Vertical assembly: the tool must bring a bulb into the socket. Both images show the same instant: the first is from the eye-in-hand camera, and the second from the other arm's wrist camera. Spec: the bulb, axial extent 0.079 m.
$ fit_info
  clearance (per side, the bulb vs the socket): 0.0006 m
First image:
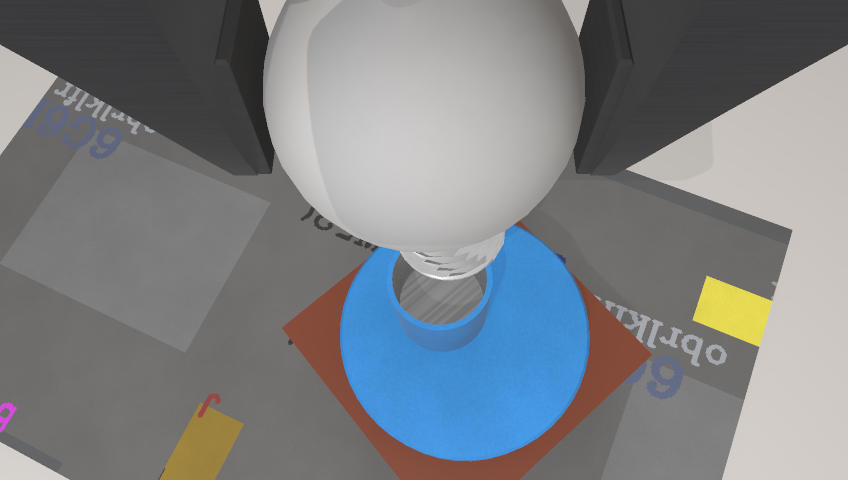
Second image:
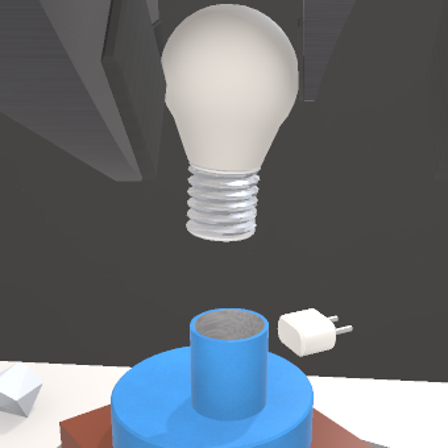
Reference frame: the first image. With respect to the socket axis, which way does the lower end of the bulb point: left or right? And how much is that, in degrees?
3 degrees right
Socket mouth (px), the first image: (439, 278)
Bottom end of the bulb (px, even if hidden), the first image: (449, 229)
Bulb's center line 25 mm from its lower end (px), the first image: (440, 182)
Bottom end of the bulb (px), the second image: (220, 230)
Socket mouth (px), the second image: (229, 324)
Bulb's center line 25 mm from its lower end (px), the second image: (224, 164)
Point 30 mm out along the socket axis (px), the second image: (229, 251)
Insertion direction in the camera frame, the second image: [-0.04, 0.94, 0.33]
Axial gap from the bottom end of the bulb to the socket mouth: 38.1 mm
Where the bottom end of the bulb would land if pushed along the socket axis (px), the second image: (220, 324)
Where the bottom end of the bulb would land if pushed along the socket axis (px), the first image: (451, 276)
